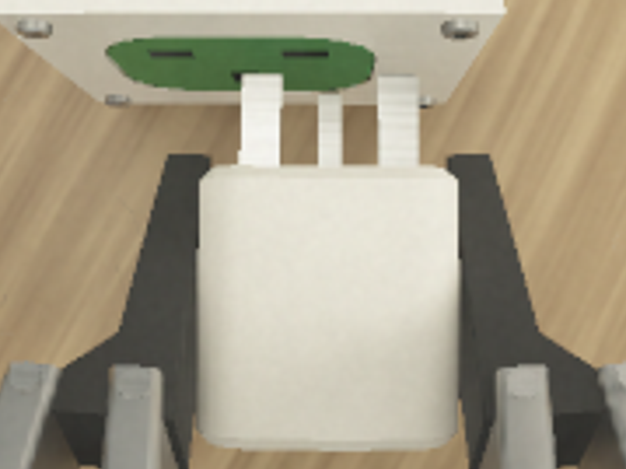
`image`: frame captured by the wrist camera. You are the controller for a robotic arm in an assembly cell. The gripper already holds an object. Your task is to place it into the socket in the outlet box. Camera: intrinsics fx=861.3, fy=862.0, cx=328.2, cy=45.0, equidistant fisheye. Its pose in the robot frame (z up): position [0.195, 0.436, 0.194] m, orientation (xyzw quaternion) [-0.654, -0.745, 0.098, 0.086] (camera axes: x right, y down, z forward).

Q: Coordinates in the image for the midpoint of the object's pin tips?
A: (329, 87)
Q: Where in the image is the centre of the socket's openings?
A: (243, 68)
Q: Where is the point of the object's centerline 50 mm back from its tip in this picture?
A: (327, 377)
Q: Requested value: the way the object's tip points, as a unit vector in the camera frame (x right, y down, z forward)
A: [0.01, -0.97, 0.26]
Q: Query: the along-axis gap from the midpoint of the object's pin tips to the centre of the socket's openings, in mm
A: 2.9 mm
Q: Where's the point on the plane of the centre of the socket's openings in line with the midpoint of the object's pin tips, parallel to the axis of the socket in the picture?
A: (329, 71)
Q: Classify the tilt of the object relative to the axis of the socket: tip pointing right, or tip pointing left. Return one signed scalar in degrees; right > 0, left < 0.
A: 0
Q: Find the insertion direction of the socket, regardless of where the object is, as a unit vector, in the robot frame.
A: [-0.99, -0.13, 0.00]
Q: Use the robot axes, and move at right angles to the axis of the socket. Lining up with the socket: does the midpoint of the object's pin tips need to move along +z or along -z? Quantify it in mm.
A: Hard to tell from this view: somewhere between 0.0 mm and 10.0 mm +z. A closer look or another angle would help.
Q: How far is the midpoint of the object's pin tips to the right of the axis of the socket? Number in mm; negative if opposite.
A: 15.1
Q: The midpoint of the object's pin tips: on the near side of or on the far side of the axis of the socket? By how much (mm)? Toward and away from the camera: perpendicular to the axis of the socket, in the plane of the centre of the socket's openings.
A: Can't tell exactly from this view: probably between 1.0 mm to the near side and 11.0 mm to the far side. I'd look again from closer, or from another side.
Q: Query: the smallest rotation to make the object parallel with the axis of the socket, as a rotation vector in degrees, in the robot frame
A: [0, 0, 0]
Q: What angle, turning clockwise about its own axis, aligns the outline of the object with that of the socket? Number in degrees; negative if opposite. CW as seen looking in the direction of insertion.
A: 0
